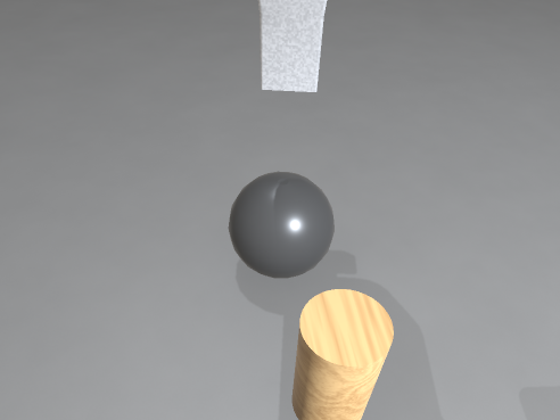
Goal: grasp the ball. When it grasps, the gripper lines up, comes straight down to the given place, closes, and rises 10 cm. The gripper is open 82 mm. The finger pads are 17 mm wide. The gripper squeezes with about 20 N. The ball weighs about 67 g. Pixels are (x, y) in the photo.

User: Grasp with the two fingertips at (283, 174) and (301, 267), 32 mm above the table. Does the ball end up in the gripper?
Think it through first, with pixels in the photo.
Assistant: Way in: clear.
The fingers overlap it by 28 mm from their tips.
Width at the pads: 59 mm
Once gripped, the pads press on it about 10° from head-on.
Weight: about 67 g
Center of mass: (281, 225), 7 mm horizontally from the middle of where it's gripped
The pads can hold that.
Answer: Yes.
